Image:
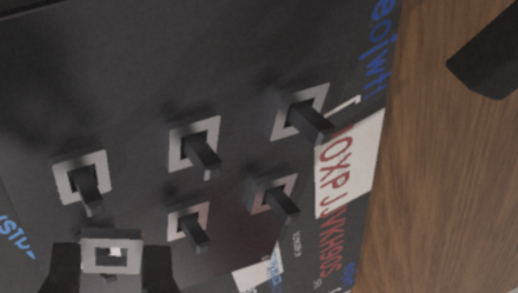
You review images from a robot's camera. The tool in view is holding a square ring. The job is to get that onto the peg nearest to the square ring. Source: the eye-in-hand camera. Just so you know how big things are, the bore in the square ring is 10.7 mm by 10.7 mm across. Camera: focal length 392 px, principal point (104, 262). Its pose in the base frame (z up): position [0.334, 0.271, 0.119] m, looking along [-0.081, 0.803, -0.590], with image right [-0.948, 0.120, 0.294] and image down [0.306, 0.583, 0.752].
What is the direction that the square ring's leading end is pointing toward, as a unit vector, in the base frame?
[-0.33, -0.03, -0.94]
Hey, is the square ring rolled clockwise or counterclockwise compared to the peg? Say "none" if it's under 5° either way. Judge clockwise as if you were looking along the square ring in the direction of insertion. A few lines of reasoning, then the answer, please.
Across its leading end, its midline runs from (82, 245) to (141, 247)
Matched to the peg, that would run from (82, 247) to (141, 245)
So it's rolled about 7° clockwise
Final answer: clockwise
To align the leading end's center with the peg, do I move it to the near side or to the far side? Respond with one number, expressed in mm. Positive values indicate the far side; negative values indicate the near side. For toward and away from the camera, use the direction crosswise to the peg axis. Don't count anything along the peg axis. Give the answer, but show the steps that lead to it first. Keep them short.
Leading end at (111, 246), peg at (96, 210)
Gap along the axis ≈ 11.9 mm
Pushed straight on, it lands at (101, 221)
Its miss has a component of 12.1 px to the far side
Scale that way ≈ 1.98 px/mm
Offset = 12.1 / 1.98 = 6.1 mm
Final answer: -6.1
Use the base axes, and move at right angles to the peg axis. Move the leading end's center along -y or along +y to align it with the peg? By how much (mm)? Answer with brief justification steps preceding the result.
Move right ≈ -0.1 mm, along [-0.99, -0.14, 0.00]
Move to the far side ≈ -6.1 mm, along [-0.14, 0.99, 0.00]
y: -0.1 × -0.14 + -6.1 × 0.99 = -6.0 mm
Final answer: 6.0 mm -y
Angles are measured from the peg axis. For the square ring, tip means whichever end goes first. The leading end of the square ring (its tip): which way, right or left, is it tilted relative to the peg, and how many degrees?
Right, 19°
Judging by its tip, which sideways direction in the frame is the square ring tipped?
Right
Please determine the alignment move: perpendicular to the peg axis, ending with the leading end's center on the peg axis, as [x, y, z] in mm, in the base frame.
[0.9, -6.0, 0.0]
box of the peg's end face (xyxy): [90, 204, 102, 216]
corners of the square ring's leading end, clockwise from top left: (81, 226), (143, 228), (138, 263), (83, 261)
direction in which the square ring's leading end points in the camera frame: [0.03, -0.83, 0.56]
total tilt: 19°
